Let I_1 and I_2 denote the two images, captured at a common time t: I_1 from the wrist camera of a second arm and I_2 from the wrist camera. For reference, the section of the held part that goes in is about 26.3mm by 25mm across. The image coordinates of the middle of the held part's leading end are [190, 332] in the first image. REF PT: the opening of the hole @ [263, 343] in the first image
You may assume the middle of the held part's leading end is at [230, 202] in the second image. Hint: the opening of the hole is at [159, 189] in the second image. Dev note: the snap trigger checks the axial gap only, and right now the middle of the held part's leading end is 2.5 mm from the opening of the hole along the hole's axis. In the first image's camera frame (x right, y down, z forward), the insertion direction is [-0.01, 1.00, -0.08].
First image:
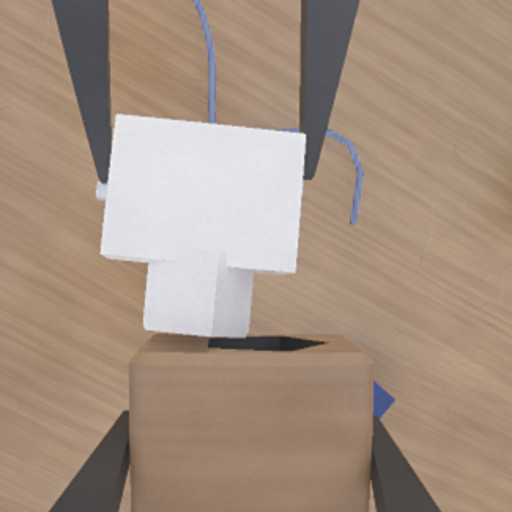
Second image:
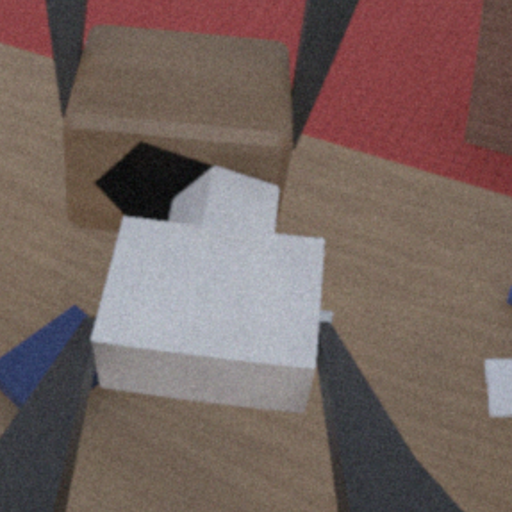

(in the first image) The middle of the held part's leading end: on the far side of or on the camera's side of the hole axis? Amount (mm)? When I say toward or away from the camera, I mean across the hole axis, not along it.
0.5 mm to the camera's side

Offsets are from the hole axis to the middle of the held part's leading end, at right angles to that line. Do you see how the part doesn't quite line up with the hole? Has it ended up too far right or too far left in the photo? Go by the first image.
It's ended up too far left.

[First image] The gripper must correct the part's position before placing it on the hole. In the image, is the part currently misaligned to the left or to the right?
To the left

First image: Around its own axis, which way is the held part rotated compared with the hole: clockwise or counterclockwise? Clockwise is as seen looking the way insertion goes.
Counterclockwise
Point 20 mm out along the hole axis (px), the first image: [264, 259]

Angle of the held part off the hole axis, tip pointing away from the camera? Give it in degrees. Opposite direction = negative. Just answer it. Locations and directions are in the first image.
-4

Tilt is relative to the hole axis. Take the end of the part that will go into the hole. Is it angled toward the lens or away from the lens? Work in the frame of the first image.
Toward the lens
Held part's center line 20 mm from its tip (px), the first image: [198, 249]
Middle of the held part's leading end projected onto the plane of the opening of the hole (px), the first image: [190, 342]
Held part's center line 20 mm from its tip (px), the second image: [220, 269]
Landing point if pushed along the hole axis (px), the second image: [231, 195]

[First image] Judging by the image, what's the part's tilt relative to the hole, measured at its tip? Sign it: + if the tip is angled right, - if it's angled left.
-5°

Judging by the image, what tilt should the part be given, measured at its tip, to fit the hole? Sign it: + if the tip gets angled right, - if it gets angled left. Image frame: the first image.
5°
